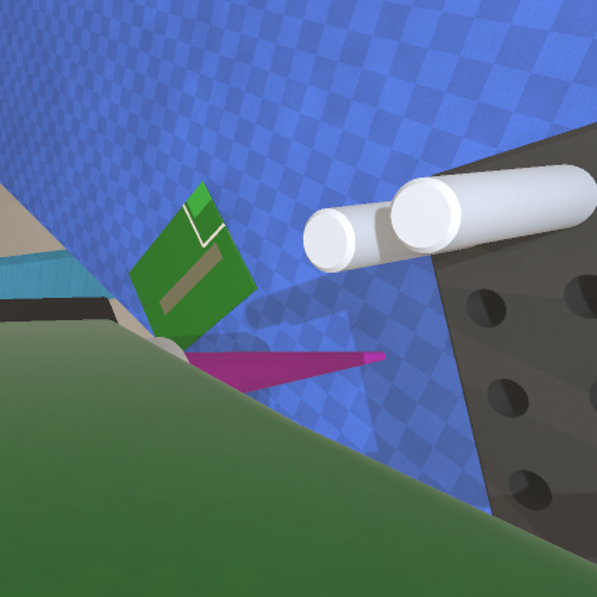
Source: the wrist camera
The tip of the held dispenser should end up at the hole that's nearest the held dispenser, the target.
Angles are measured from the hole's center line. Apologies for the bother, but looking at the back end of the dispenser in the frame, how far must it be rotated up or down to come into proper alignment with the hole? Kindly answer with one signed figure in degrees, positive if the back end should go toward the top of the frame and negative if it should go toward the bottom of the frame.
-5°

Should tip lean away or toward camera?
toward

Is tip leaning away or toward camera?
away

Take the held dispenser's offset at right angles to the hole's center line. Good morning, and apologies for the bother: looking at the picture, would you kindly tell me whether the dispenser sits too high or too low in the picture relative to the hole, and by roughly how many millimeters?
Too low, by 3.7 mm

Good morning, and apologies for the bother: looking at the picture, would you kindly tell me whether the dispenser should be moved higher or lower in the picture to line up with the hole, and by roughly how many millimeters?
Higher, by 3.7 mm

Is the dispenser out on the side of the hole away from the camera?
No
